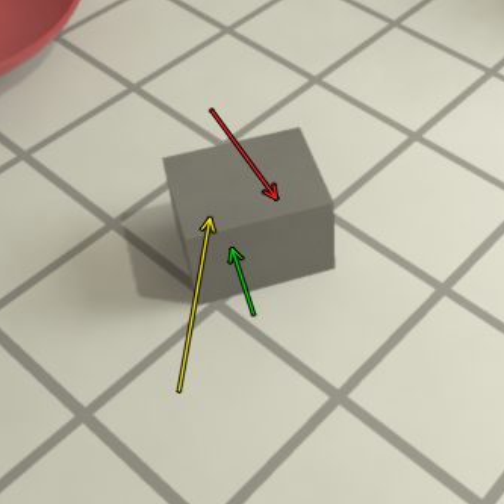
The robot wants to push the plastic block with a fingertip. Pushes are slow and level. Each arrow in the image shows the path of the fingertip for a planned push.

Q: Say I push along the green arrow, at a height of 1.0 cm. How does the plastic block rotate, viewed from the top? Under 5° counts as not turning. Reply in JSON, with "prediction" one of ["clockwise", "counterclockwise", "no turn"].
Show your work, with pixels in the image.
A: The push goes from (253, 314) to (232, 248).
In the image, it goes mostly up.
The center of mass is at (250, 214). Projected to the push's height, it's at (251, 228).
The push's line passes left of the center of mass.
Pushing up, left of the center of mass, turns it clockwise.
Answer: {"prediction": "clockwise"}
